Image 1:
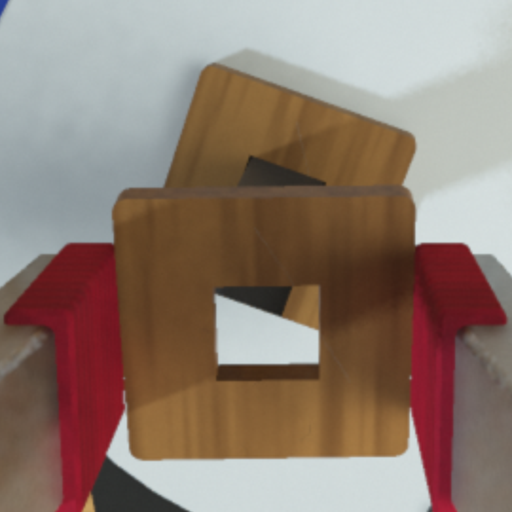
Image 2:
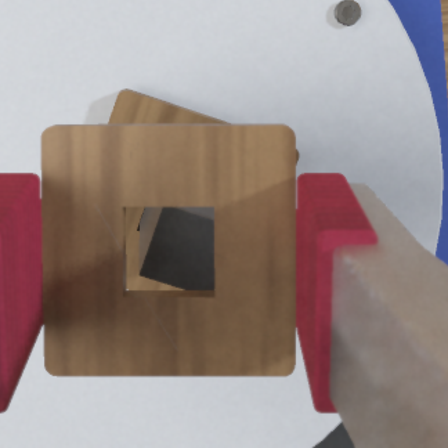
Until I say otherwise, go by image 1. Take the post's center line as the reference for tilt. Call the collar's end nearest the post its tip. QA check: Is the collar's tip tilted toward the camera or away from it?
The tip is tilted 3° toward the camera.
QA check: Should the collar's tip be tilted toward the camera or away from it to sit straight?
The tip should be tilted 3° away from the camera.
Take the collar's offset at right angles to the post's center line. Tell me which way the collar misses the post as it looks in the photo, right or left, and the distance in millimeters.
Right, 4 millimeters
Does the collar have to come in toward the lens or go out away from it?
in
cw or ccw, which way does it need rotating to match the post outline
cw
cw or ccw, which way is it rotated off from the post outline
ccw
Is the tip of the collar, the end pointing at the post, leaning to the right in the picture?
No
